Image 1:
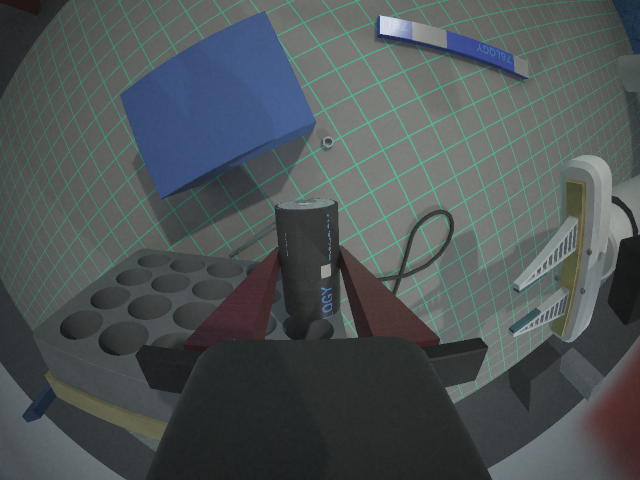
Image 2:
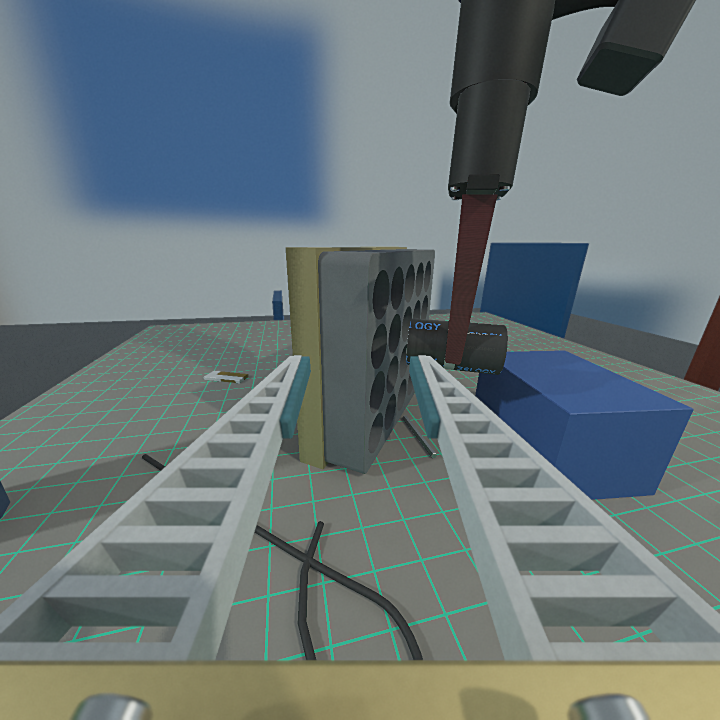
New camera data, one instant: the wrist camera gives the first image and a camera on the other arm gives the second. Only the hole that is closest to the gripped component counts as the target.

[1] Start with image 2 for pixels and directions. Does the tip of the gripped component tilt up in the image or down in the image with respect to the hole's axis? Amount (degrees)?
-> 3 degrees down

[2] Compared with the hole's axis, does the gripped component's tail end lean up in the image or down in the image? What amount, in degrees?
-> 3 degrees up

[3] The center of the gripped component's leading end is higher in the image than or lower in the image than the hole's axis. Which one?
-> Higher

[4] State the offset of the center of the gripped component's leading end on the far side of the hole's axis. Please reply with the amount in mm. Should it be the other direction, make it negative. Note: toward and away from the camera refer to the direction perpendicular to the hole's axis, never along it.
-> -3

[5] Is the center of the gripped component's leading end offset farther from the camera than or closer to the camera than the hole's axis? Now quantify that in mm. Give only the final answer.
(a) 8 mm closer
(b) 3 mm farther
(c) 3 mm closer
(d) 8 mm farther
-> c

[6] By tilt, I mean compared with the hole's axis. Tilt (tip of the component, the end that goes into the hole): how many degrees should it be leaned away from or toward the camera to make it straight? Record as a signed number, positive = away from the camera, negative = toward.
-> 9°
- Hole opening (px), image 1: (308, 327)
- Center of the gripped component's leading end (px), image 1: (312, 305)
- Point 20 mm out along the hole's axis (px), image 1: (311, 302)
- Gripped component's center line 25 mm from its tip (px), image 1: (310, 267)
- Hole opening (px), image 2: (379, 346)
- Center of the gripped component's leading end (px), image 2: (408, 341)
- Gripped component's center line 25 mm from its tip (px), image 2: (445, 345)
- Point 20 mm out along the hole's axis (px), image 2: (405, 350)
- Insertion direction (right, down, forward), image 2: [-0.92, -0.16, 0.37]
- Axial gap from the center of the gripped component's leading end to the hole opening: 22 mm
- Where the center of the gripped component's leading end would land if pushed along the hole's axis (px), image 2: (379, 337)
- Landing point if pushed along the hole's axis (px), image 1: (309, 334)

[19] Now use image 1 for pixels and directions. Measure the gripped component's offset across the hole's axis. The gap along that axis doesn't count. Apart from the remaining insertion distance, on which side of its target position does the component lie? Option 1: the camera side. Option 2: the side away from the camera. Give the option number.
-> 1
